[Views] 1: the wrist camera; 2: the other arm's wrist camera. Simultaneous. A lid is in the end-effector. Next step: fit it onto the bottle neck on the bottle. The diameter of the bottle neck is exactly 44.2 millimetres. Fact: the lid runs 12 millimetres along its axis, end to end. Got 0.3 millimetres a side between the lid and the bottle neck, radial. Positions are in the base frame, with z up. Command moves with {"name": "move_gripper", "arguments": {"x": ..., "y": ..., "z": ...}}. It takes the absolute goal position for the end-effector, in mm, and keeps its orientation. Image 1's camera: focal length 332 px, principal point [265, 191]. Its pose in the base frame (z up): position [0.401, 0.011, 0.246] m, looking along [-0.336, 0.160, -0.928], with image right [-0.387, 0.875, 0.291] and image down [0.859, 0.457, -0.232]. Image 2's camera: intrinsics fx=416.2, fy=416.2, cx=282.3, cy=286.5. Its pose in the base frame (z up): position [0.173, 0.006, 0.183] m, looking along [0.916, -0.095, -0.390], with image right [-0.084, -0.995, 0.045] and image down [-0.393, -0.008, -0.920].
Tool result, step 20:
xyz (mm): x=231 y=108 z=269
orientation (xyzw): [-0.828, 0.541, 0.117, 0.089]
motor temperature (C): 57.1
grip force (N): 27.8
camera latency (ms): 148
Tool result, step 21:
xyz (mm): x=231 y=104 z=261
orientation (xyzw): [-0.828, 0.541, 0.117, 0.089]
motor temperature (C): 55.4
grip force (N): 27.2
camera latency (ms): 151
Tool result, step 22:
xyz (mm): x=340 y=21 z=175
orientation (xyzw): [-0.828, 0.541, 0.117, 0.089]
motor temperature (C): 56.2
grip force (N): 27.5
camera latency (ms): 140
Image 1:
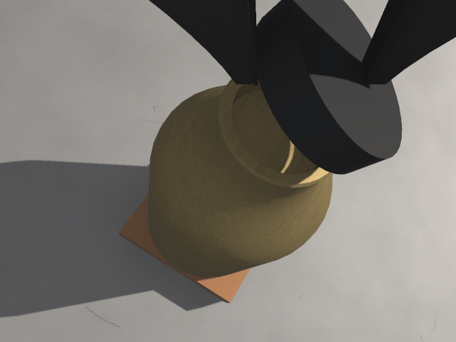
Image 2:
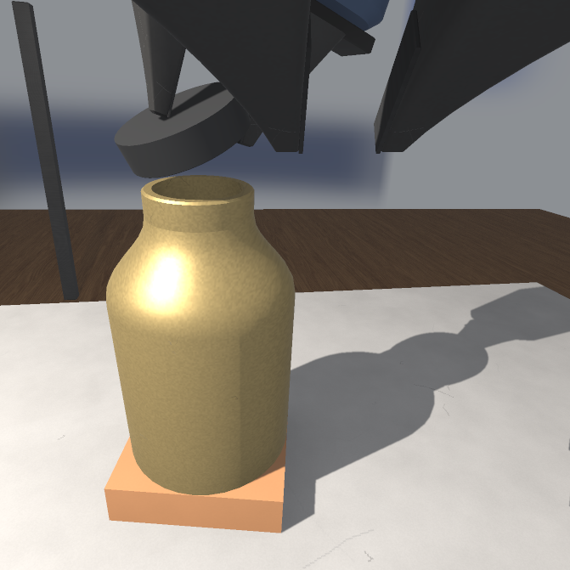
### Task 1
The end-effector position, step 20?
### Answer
x=231 y=108 z=269
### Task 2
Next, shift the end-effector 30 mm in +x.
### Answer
{"name": "move_gripper", "arguments": {"x": 370, "y": 21, "z": 175}}
